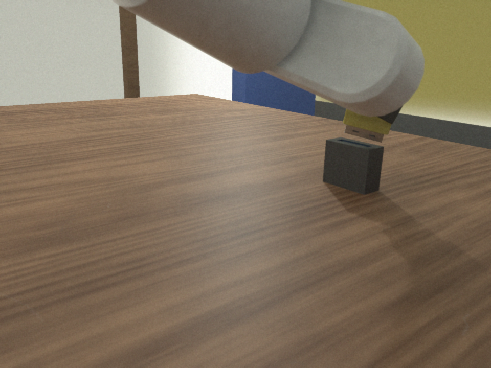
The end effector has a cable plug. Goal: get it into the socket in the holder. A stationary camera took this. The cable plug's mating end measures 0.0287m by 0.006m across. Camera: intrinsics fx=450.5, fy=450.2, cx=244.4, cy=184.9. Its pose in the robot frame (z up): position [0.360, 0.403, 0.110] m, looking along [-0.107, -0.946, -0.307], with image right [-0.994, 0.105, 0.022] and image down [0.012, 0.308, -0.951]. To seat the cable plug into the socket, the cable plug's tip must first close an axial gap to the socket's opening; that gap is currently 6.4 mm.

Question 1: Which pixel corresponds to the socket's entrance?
(354, 143)
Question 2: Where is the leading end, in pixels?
(363, 136)
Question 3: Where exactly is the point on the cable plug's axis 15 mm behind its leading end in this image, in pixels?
(368, 118)
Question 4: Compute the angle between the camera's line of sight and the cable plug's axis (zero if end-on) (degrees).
69°
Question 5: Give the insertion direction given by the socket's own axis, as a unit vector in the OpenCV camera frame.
[-0.02, 0.95, 0.31]
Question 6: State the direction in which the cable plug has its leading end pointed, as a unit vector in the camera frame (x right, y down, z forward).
[-0.13, 0.86, 0.50]
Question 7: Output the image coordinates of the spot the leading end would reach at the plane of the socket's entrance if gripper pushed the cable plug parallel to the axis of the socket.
(362, 144)
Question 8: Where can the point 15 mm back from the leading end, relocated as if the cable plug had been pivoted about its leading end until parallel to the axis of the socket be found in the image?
(365, 116)
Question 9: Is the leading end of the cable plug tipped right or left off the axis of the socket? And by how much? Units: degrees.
Left, 9°
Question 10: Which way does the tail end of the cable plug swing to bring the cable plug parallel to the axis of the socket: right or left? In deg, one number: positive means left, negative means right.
9
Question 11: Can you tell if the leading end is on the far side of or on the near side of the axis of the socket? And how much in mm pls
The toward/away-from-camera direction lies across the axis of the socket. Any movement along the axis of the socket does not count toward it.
Unclear from this view: somewhere between 6.0 mm to the near side and 10.0 mm to the far side. A closer look or another angle would help.
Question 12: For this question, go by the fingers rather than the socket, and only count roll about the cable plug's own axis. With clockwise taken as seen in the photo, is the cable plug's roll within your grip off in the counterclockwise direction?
Yes
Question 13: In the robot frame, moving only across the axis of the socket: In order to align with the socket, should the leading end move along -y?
Yes
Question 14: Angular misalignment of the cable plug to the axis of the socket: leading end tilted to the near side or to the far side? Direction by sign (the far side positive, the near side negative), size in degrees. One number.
11
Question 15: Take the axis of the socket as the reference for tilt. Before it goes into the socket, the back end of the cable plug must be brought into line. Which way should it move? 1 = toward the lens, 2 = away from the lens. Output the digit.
2
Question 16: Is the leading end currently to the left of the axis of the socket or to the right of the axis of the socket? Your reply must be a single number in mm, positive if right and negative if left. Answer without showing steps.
6.2
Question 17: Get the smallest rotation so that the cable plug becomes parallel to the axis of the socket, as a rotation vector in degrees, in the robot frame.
[13, 5, 0]
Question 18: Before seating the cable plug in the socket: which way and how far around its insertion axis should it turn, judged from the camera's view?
clockwise 30°
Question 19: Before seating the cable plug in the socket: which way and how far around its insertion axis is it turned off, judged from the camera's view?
counterclockwise 30°
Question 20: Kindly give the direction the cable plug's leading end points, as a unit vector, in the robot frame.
[0.08, -0.22, -0.97]
